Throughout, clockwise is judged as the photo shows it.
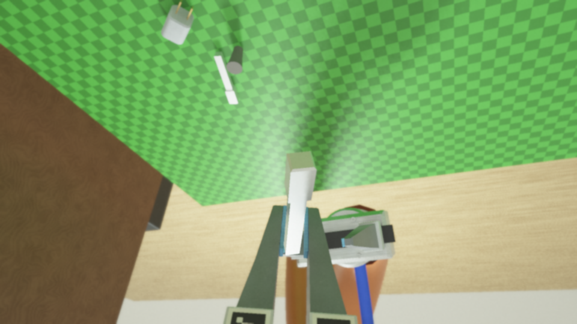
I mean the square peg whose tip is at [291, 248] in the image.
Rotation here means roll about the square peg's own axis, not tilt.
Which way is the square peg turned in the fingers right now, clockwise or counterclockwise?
Counterclockwise
